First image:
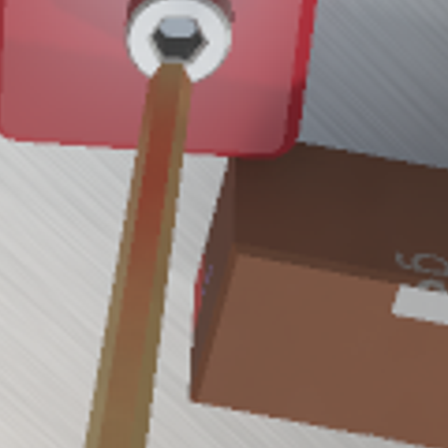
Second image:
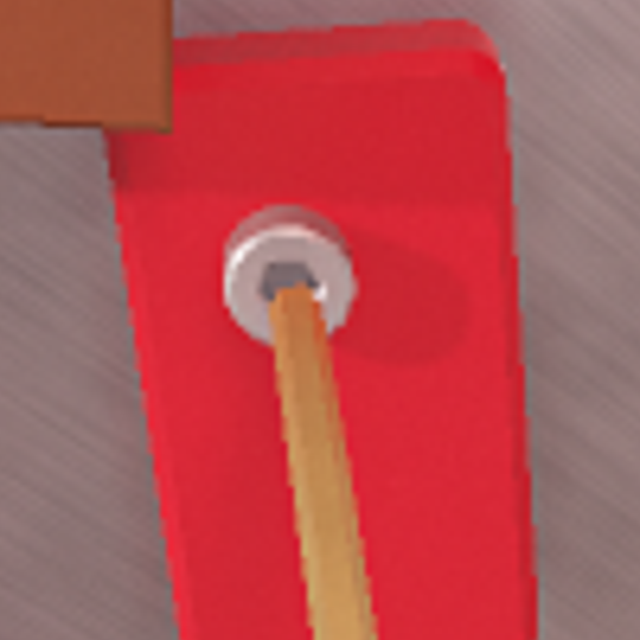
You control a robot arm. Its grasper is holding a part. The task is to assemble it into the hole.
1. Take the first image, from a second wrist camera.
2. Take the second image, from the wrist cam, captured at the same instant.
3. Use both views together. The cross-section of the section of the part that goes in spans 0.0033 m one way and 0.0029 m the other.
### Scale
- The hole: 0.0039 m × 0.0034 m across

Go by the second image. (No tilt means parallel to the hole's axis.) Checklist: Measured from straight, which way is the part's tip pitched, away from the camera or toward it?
The tip is pitched 9° toward the camera.

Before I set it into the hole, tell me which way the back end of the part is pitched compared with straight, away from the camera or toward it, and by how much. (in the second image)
Away from the camera by 9°

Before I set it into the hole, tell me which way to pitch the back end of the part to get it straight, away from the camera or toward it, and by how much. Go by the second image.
Toward the camera by 9°

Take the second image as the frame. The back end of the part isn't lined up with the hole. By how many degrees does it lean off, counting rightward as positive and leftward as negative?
+2°

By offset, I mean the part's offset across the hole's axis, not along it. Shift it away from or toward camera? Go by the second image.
Away

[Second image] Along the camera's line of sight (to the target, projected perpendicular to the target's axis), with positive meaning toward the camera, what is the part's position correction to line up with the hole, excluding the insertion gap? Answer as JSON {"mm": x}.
{"mm": -1.0}

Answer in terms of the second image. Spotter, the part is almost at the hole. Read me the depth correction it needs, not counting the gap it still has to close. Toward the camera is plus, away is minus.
-1.0 mm
